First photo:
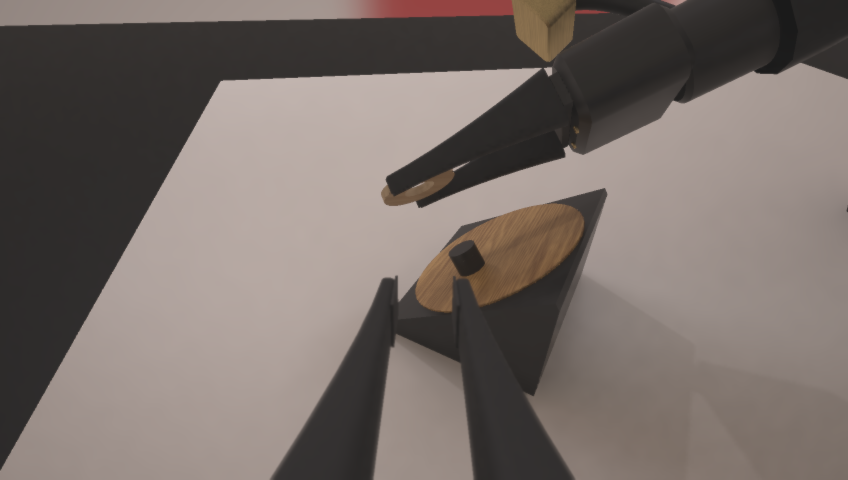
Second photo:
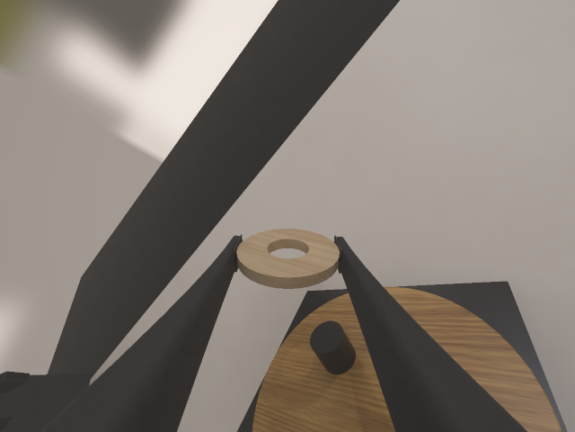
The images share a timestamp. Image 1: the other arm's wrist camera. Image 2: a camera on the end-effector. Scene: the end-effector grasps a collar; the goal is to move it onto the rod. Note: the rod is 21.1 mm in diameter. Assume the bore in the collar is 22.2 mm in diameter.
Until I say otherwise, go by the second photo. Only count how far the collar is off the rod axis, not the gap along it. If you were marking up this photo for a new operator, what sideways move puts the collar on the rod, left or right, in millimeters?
Left, 5 mm
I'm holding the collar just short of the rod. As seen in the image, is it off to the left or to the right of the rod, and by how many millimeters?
To the right, 5 mm
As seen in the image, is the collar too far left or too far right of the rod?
Too far right
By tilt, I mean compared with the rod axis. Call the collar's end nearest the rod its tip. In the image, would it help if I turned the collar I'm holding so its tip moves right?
Yes
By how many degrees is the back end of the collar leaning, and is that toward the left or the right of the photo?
27°, toward the right.
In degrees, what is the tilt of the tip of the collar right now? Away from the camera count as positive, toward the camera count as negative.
+10°
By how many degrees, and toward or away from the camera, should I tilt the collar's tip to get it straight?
10 degrees, toward the camera.
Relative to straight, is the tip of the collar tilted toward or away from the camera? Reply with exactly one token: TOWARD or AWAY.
AWAY
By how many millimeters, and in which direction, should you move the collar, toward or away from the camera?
5 mm toward the camera
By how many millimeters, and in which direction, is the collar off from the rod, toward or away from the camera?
5 mm away from the camera
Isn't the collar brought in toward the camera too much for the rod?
No
